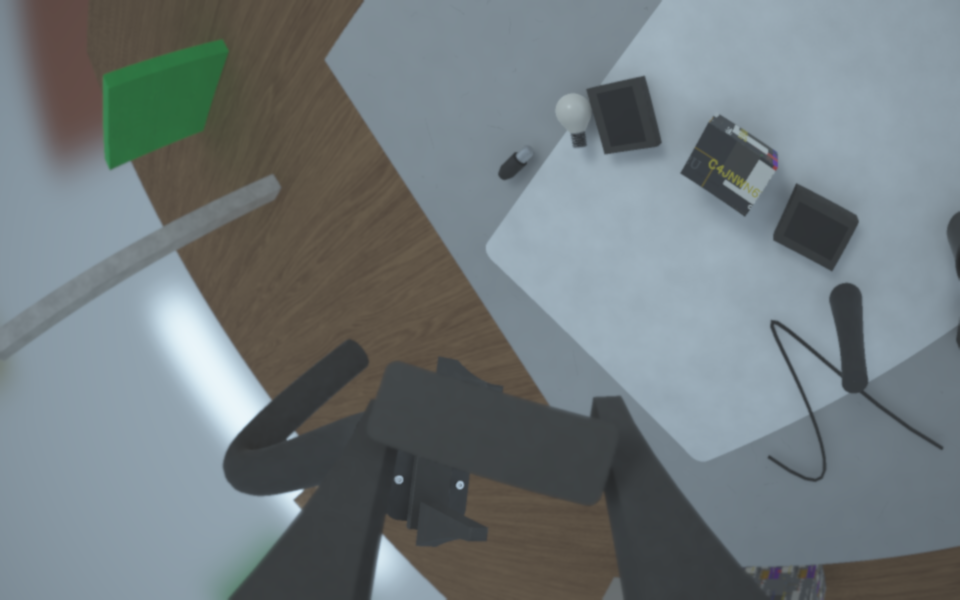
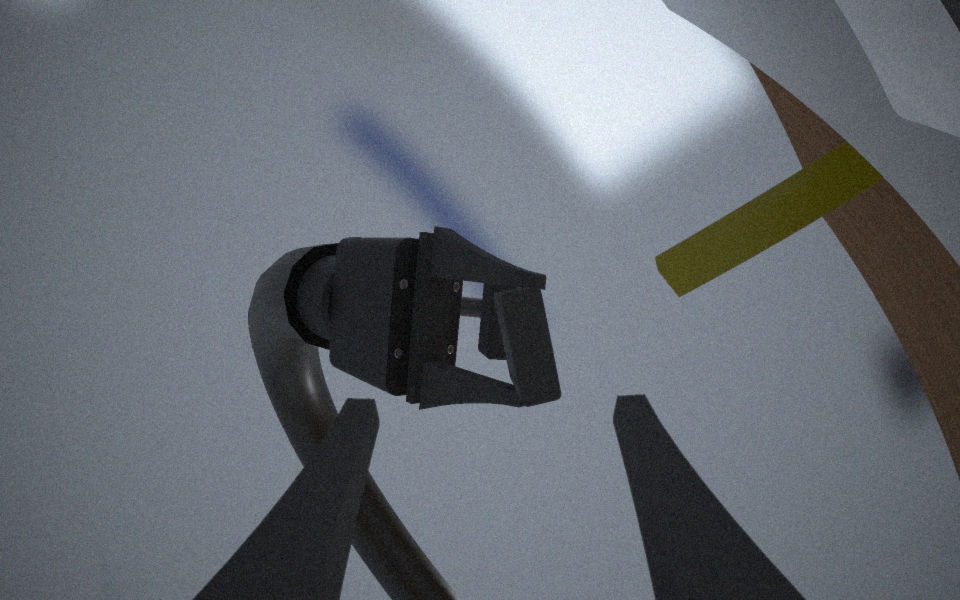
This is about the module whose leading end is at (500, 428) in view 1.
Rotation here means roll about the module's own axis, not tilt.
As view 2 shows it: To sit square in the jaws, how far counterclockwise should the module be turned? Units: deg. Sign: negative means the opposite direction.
-17
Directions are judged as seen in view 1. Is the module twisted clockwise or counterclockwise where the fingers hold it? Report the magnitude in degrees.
Clockwise, 17°
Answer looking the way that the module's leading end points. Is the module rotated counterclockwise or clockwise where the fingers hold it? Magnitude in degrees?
Clockwise, 17°
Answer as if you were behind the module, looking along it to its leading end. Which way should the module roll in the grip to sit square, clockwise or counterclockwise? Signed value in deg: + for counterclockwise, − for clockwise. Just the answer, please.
17
